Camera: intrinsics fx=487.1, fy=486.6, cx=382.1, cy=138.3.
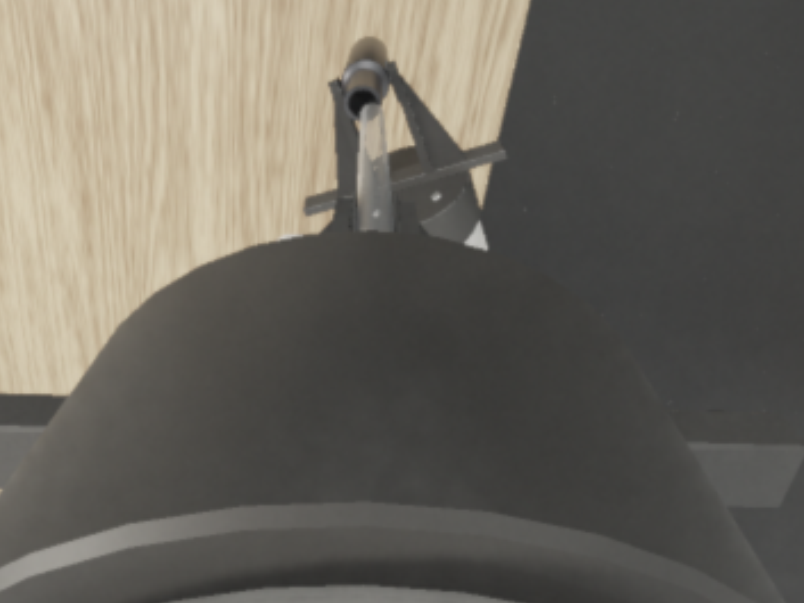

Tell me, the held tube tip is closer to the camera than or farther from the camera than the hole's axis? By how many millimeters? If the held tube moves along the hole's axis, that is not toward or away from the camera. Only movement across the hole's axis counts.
farther, 3.5 mm

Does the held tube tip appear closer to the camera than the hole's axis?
no

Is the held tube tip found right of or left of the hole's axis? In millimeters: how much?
right, 4.8 mm

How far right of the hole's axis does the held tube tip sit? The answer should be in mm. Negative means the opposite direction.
+4.8

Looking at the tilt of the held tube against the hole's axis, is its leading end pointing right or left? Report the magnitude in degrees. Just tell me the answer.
left, 2°

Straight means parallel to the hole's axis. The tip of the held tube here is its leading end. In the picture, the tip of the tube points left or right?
left

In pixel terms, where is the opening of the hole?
(362, 103)

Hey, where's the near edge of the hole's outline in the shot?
(364, 89)

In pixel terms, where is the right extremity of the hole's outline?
(377, 105)

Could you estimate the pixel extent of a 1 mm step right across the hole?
2.3

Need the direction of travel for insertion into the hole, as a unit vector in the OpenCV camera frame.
[0.00, -0.36, 0.93]

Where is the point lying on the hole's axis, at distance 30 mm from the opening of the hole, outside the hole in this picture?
(359, 126)

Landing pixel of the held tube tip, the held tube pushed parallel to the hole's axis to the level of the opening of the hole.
(372, 112)

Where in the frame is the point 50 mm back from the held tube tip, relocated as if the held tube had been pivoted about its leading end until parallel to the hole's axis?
(369, 159)
